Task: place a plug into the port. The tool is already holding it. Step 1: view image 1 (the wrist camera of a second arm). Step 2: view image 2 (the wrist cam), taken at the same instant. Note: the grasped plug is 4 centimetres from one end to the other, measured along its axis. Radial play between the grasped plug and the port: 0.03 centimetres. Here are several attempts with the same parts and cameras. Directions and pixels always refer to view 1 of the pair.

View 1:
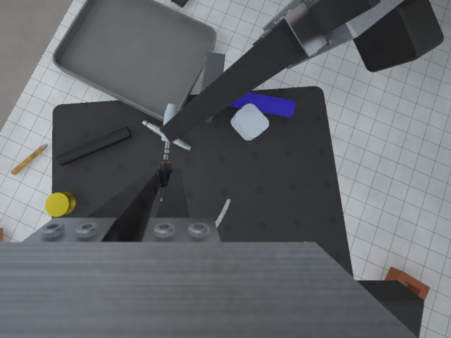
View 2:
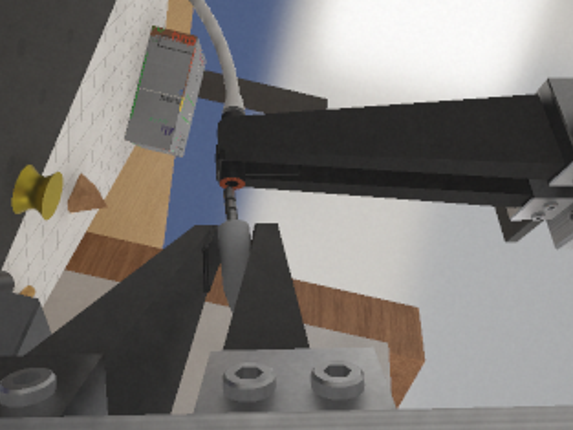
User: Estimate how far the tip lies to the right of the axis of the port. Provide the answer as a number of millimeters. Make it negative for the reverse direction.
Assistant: 0
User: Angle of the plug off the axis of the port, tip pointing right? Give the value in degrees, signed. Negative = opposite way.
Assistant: -7
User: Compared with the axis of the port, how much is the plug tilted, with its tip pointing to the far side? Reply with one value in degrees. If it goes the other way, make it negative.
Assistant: 7
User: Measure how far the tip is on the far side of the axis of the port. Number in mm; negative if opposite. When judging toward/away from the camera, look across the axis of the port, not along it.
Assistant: 1
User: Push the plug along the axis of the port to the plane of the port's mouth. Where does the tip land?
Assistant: [165, 162]
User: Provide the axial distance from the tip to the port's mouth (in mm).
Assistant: 2 mm

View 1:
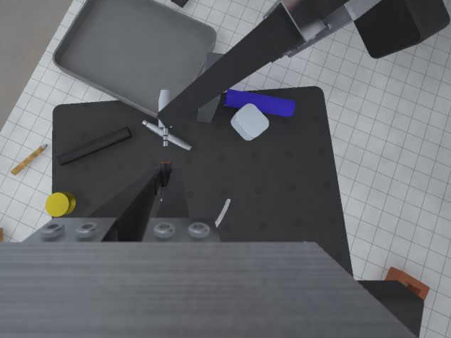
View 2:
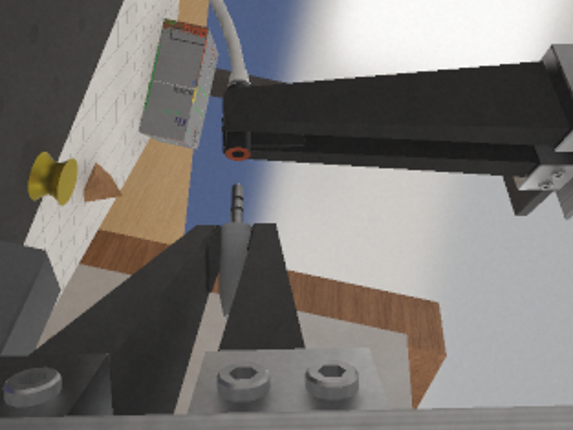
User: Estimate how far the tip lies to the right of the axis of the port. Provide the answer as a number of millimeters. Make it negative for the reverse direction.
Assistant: 0
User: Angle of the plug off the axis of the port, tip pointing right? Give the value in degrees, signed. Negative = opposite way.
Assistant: 0
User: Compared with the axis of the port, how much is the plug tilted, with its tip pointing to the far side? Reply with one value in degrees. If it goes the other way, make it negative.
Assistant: 0
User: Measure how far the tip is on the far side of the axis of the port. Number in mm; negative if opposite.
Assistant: 0
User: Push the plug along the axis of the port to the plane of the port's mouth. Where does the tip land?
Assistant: [165, 162]
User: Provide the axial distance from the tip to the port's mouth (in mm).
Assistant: 11 mm

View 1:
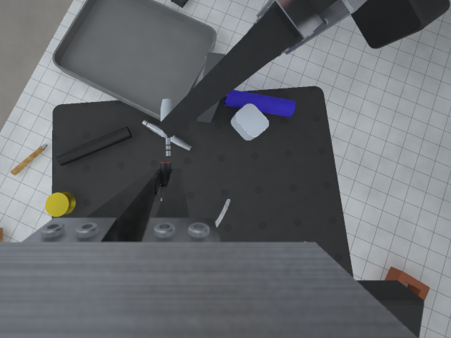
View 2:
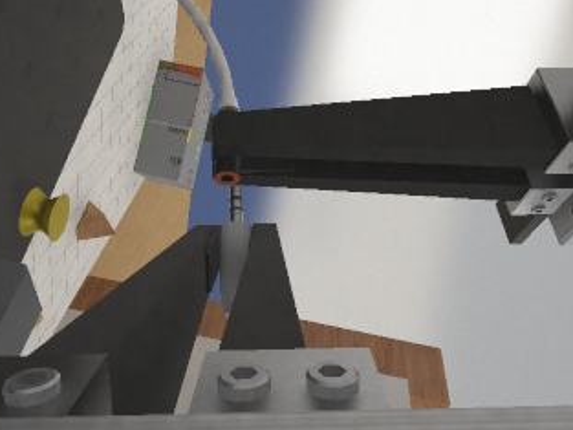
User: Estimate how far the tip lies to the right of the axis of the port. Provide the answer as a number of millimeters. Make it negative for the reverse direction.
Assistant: 2
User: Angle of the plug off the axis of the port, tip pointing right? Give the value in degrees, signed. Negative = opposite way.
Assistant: 1
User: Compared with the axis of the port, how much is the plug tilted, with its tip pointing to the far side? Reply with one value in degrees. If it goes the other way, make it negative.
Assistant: 1
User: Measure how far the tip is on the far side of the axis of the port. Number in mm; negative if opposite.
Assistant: -3
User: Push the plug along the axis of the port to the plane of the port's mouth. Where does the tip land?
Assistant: [168, 162]
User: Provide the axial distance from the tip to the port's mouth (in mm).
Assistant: 4 mm

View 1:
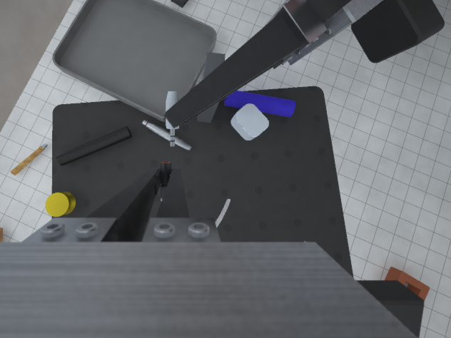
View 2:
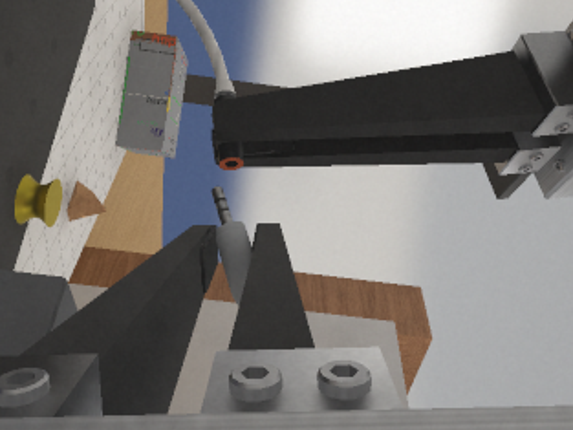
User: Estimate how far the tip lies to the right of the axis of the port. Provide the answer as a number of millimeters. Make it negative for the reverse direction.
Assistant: 5
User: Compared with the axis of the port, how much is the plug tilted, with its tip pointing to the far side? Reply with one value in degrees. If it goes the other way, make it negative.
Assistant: 11
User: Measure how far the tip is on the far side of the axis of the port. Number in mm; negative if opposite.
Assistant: 5
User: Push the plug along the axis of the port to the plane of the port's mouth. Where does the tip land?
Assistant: [172, 161]
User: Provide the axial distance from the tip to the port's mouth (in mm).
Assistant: 11 mm

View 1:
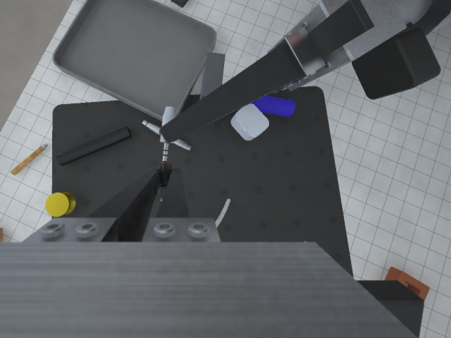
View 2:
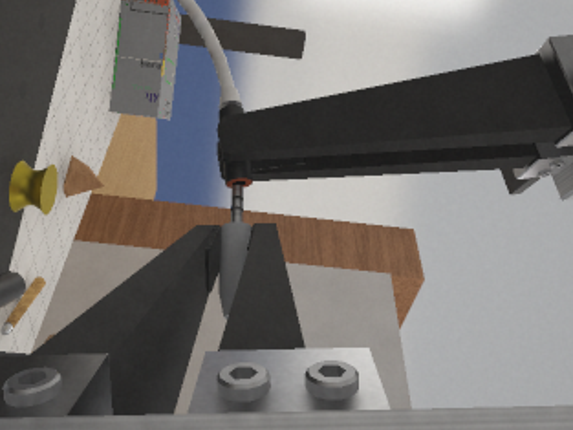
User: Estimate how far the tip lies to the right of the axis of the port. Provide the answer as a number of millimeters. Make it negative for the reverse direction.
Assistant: -1
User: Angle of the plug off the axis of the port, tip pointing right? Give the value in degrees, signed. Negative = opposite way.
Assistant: -6
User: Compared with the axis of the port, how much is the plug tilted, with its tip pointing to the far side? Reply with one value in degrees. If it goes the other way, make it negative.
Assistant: -6
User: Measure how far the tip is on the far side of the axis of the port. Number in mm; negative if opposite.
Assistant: 1
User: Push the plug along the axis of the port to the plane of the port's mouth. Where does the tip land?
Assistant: [164, 162]
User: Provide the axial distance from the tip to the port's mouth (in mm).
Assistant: 0 mm

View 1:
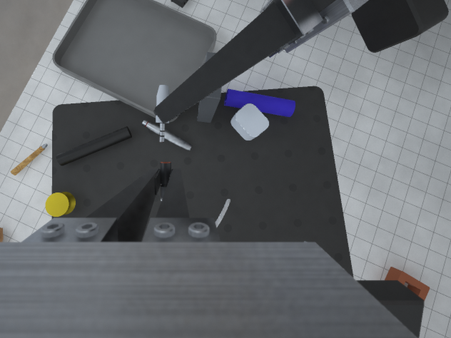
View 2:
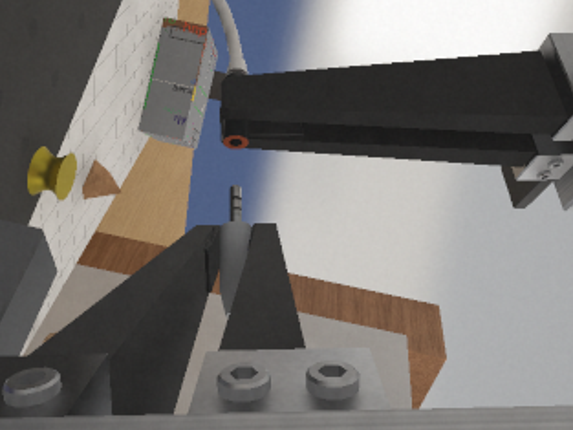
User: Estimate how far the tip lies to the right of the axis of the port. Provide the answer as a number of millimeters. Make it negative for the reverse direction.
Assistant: -3
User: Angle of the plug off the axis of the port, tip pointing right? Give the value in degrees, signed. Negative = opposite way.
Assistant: -2
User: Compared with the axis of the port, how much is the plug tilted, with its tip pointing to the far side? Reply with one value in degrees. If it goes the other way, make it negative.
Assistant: 2
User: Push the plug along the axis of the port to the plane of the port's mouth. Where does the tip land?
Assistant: [161, 162]
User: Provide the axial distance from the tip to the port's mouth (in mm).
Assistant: 14 mm
